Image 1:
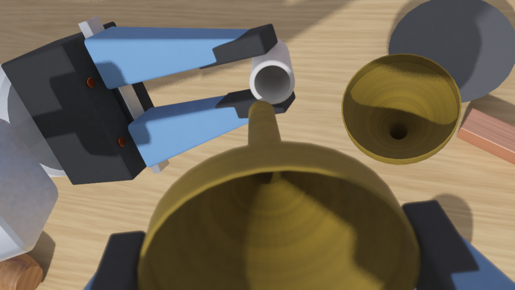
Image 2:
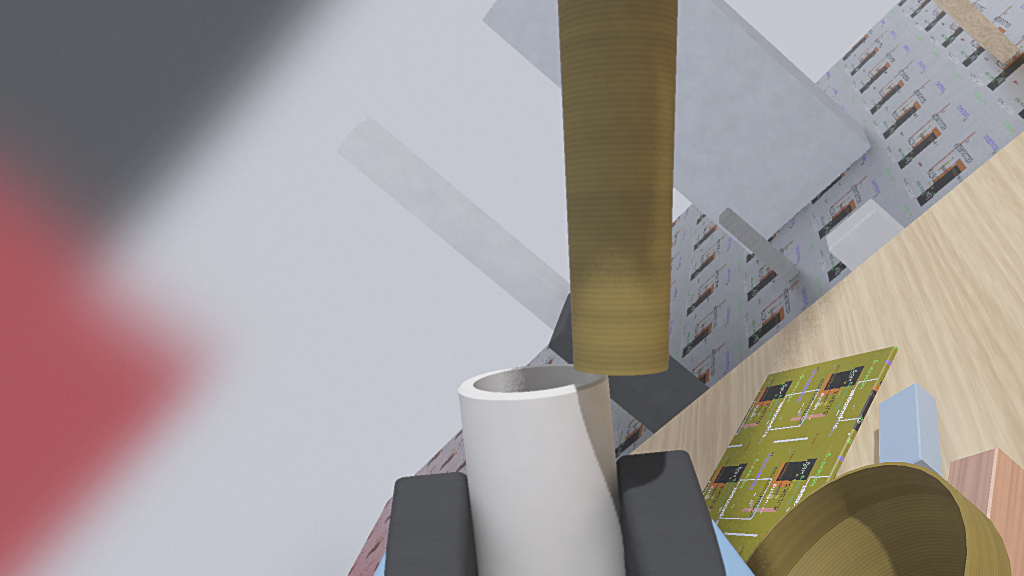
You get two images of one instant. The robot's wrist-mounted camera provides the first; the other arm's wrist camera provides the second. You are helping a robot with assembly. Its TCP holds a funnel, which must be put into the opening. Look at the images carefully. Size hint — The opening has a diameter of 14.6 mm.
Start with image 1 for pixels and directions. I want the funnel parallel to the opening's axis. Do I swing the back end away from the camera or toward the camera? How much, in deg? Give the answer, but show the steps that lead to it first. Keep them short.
Tip at (261, 112)
50 mm back along its center line: (268, 182)
If it were straight, that would be at (260, 172)
The difference has a component of 10.2 px away from the camera
At about 2.85 px/mm, that's 10.2 / 2.85 = 3.6 mm
Its back end leans asin(3.6 / 50) = 4° that way, so its tip points toward the camera
Answer: 4° toward
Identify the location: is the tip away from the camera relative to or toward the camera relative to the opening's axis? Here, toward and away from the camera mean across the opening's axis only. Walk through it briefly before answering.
Image 1: tip at (261, 112), opening at (272, 83)
Image 2: tip at (620, 367), opening at (532, 378)
Let g be the gap along the axis, d the offset away from image 1's camera, and s the offset to the right in image 1
s ≈ -4.5 mm
In image 1 it looks 11.7 mm out along the axis: 0.3 g + 0.95 d + 0.04 s = 11.7
In image 2 it looks 0.2 mm out along the axis: 0.98 g - 0.06 d + 0.19 s = 0.2
Solving: g = 1.8 mm, d = 11.9 mm
Answer: away
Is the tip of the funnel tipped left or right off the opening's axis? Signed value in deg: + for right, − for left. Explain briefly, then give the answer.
Tip at (261, 112)
50 mm back along its center line: (268, 182)
If it were straight, that would be at (260, 172)
The difference has a component of 8.6 px right
At about 3.27 px/mm, that's 8.6 / 3.27 = 2.6 mm
Its back end leans asin(2.6 / 50) = 3° that way, so its tip points left
Answer: -3
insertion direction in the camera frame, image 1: [0.02, -0.43, 0.90]
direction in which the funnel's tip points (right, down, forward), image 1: [-0.04, -0.49, 0.87]
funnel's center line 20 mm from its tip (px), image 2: (619, 187)
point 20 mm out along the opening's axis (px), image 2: (515, 213)
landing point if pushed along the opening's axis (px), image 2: (622, 383)
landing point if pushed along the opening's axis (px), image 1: (261, 110)
